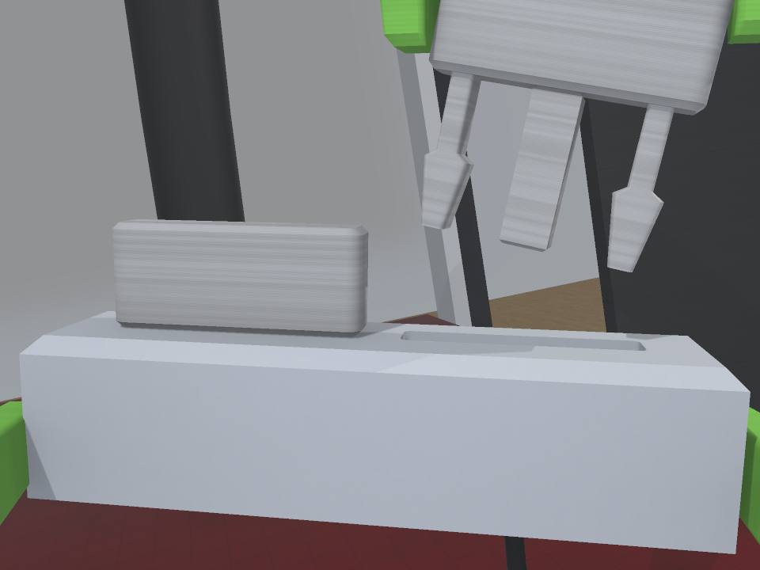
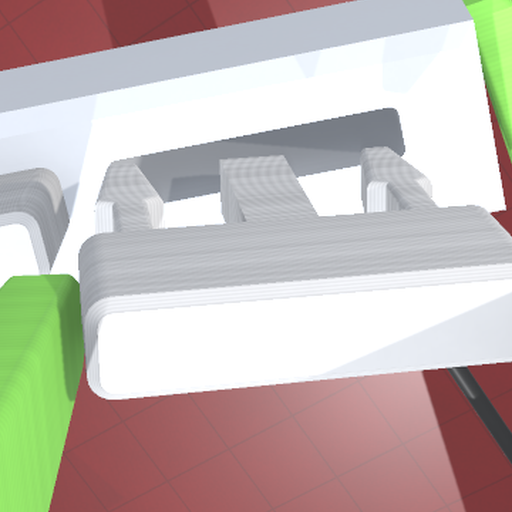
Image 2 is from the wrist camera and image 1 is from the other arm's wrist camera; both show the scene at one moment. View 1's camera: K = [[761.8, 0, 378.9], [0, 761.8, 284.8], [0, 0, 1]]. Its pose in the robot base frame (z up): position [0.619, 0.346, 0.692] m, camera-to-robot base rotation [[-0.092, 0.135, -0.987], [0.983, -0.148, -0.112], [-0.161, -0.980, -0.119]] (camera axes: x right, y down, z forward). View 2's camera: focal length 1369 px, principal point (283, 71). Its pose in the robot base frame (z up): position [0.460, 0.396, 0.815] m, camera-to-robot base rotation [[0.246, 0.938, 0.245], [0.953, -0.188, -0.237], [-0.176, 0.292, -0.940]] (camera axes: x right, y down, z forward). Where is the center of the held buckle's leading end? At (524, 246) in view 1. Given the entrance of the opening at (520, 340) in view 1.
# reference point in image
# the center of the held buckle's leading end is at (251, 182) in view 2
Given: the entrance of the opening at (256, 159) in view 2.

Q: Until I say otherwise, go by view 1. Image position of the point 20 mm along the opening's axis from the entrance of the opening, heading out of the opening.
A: (526, 202)
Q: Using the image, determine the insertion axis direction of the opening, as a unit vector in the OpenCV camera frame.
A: [-0.01, 0.99, 0.15]
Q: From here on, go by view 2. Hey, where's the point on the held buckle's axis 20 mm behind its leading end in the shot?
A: (284, 250)
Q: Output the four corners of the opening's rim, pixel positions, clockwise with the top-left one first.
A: (106, 162), (397, 105), (407, 156), (118, 212)
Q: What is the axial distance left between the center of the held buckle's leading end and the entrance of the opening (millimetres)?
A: 14
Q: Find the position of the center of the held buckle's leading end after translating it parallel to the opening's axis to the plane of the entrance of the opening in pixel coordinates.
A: (253, 141)
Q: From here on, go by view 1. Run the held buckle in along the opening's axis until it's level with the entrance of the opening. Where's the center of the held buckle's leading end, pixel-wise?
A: (520, 337)
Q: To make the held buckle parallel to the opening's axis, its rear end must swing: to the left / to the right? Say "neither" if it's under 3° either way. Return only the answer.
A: left
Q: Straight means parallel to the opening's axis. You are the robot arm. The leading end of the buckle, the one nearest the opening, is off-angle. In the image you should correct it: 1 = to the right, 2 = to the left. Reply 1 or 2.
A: 1
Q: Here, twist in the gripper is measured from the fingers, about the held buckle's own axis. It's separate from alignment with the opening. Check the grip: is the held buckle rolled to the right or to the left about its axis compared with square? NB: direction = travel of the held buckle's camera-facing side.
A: left
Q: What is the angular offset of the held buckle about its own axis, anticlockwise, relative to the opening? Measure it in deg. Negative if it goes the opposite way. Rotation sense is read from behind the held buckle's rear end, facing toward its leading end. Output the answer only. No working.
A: -11
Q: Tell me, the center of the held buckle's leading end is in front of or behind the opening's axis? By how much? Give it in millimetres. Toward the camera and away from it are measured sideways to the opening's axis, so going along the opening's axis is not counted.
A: 2 mm behind
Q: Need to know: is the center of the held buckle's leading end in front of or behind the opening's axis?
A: behind
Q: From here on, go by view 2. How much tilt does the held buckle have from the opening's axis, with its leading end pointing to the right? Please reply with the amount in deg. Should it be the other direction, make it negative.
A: -10
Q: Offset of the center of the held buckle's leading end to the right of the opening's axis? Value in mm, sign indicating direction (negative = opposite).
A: 0
